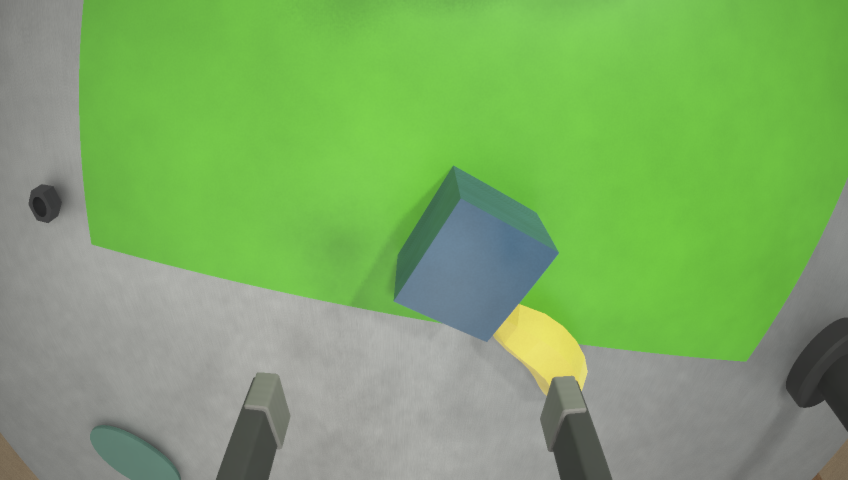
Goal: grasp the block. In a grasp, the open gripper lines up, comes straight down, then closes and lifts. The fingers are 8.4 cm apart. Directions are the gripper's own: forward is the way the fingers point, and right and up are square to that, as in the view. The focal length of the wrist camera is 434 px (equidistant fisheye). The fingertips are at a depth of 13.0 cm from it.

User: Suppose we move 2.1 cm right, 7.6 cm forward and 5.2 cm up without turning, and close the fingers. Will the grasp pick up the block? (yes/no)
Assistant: no

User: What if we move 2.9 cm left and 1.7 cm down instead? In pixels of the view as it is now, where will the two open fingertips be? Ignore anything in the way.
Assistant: (221, 419) and (454, 433)

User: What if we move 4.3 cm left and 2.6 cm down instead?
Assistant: (194, 429) and (411, 448)

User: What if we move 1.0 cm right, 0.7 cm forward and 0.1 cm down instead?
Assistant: (320, 385) and (568, 384)

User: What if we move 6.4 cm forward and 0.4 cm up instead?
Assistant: (319, 279) and (513, 281)
